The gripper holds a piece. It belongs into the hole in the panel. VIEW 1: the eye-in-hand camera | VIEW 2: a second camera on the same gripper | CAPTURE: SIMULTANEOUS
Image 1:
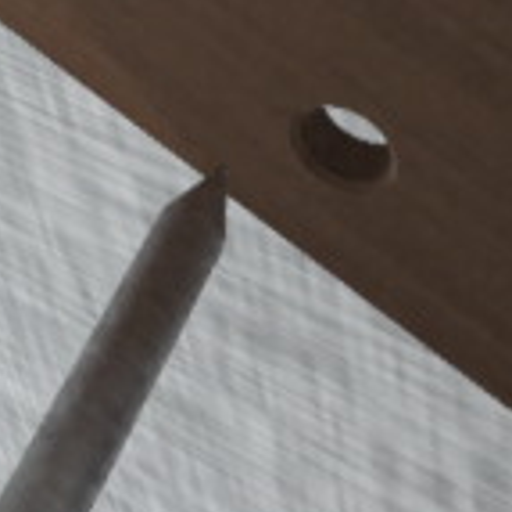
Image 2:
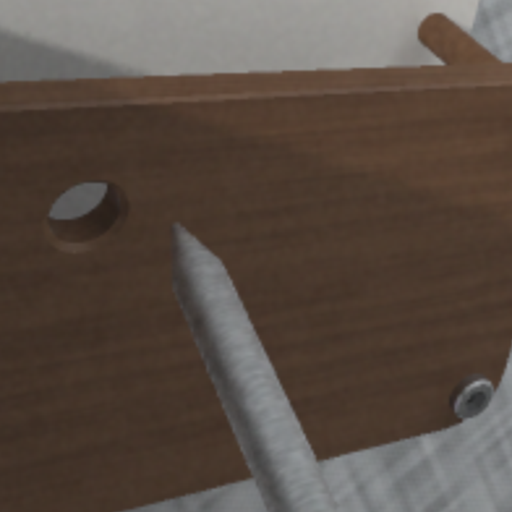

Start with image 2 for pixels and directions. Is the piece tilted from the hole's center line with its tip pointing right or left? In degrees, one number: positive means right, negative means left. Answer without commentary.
5
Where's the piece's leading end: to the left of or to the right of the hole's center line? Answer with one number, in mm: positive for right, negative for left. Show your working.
Tip at [175, 225], hole at [87, 216]
Gap along the axis ≈ 6.5 mm
Pushed straight in, it lands at [153, 190]
Its miss has a component of 70.1 px right
Scale that way ≈ 11.23 px/mm
Offset = 70.1 / 11.23 = 6.2 mm
=> 6.2
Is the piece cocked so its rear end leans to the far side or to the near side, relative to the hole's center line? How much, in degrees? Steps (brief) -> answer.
Tip at [175, 225]
20 mm back along its center line: [245, 381]
If it were straight, that would be at [256, 353]
The difference has a component of 19.1 px to the far side
At about 8.56 px/mm, that's 19.1 / 8.56 = 2.2 mm
Its rear end leans asin(2.2 / 20) = 6° that way, so its tip points to the near side
=> 6 deg to the far side
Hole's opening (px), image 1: [342, 150]
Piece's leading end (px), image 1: [223, 170]
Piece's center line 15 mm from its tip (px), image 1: [150, 306]
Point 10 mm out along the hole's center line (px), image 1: [291, 245]
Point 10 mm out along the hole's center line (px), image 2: [118, 274]
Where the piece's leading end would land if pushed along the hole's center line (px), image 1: [257, 112]
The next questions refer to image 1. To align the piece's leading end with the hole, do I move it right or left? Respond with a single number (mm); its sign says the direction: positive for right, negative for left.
6.2
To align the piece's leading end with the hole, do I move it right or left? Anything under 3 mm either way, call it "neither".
Right
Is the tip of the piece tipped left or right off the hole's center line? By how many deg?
2 deg left
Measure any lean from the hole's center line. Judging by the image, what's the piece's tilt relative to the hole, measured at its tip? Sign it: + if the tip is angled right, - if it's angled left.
-2°
